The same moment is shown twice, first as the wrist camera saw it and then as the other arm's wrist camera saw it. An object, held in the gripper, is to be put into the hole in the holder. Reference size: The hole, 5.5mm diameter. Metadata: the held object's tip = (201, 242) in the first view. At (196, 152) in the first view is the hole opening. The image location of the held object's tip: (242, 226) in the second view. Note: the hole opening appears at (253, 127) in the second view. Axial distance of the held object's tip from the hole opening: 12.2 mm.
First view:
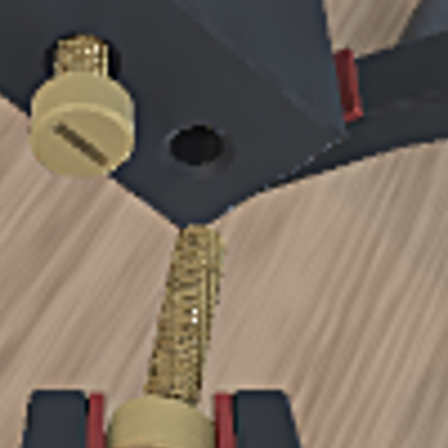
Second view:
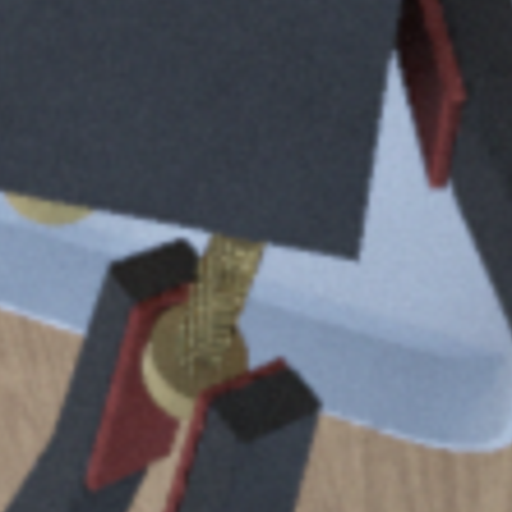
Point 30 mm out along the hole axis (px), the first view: (212, 389)
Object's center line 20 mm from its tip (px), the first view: (168, 408)
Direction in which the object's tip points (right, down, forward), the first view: [0.19, -0.65, 0.73]
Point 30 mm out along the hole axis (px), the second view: (228, 359)
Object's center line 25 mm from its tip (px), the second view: (195, 363)
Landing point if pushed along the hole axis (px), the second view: (253, 126)
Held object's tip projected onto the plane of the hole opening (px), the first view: (195, 153)
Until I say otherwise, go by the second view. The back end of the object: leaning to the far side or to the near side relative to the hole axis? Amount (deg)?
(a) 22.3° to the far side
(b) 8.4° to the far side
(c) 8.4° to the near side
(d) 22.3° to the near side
b
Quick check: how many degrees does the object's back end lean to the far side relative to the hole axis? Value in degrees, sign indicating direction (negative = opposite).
8.4
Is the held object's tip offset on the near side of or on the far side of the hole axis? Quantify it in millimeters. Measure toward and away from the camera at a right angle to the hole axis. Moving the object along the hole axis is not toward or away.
Far side, 0.2 mm
